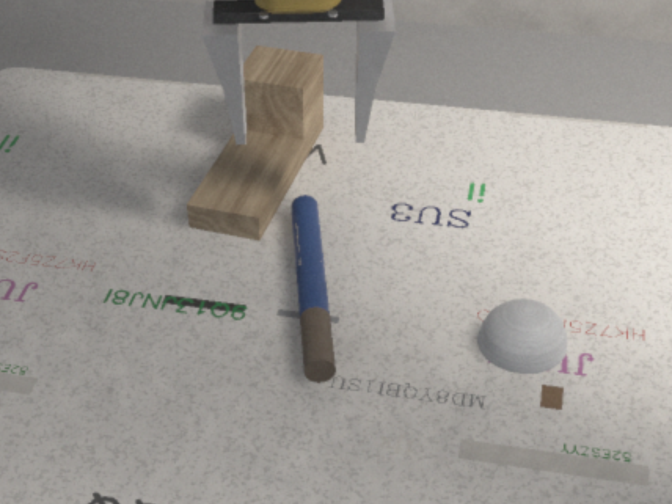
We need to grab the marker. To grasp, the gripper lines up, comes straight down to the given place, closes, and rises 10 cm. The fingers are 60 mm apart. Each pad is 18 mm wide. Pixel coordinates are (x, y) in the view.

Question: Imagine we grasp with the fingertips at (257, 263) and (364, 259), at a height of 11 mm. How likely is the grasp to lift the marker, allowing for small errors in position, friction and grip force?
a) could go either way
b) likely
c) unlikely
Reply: a
